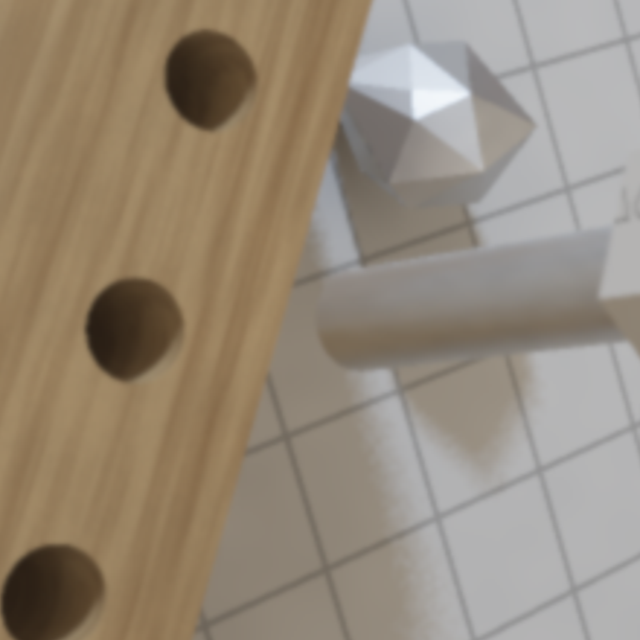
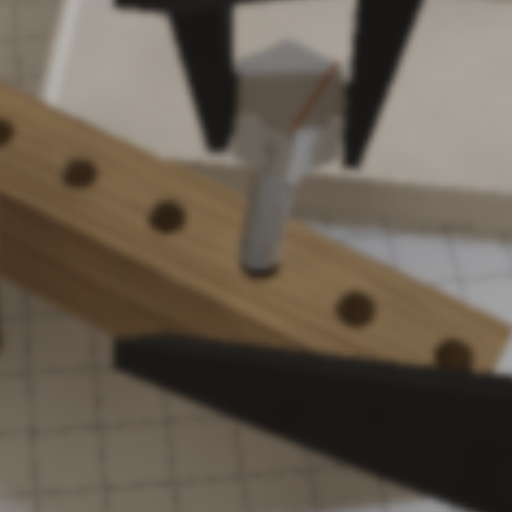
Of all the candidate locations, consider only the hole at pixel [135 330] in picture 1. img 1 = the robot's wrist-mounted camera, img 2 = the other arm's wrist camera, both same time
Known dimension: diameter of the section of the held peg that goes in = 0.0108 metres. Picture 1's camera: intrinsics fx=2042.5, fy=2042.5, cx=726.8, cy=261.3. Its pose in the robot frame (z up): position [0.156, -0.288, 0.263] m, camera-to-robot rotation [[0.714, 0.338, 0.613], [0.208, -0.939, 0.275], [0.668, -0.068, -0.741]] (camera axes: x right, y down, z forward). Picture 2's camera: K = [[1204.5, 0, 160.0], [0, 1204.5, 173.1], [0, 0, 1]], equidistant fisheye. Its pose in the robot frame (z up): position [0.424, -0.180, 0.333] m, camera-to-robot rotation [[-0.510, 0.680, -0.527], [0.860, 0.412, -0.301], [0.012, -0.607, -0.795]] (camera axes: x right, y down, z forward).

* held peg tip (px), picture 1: [358, 320]
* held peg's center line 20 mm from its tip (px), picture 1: [477, 303]
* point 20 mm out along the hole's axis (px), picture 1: [224, 322]
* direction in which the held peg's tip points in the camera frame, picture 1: [-0.71, 0.10, 0.70]
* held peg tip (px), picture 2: [258, 251]
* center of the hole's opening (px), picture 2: [259, 262]
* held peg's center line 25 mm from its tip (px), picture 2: [269, 199]
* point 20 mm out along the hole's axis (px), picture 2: [265, 221]
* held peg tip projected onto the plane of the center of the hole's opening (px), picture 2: [251, 301]
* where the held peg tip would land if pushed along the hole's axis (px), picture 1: [243, 330]
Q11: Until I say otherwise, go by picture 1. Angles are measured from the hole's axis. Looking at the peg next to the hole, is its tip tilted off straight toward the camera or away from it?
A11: Its tip is tilted off toward the camera.
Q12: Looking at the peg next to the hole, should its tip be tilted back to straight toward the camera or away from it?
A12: Its tip should be tilted back away from the camera.
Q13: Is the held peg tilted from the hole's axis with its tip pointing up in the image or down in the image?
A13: down
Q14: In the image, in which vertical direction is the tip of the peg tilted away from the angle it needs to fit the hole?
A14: Down
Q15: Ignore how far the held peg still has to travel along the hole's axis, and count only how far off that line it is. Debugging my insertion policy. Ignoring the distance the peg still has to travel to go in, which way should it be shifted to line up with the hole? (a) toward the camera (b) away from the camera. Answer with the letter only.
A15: a
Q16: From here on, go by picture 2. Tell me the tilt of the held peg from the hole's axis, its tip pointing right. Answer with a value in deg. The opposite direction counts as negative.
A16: -2
